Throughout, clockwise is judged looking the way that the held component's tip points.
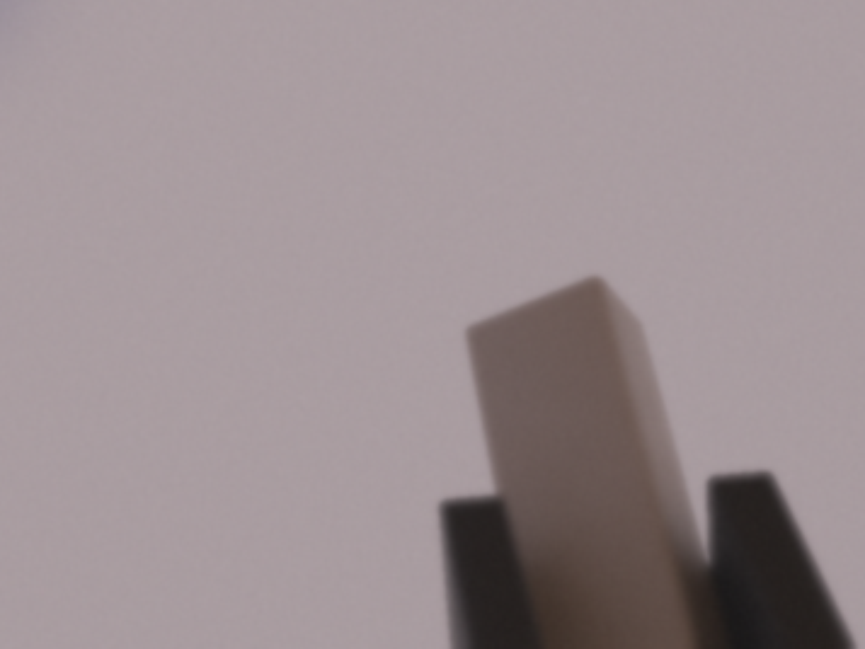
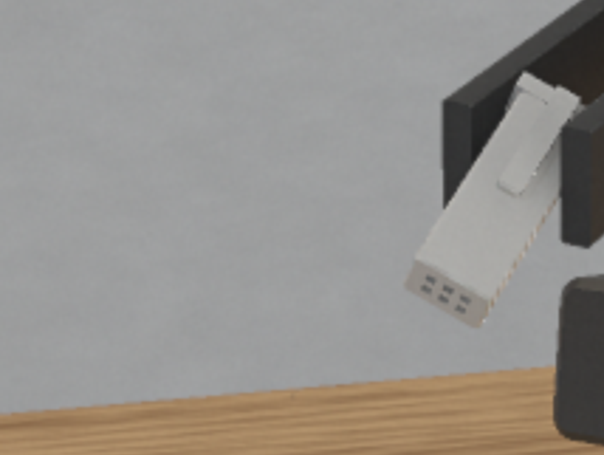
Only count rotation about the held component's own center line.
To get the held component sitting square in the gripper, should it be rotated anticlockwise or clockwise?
Clockwise
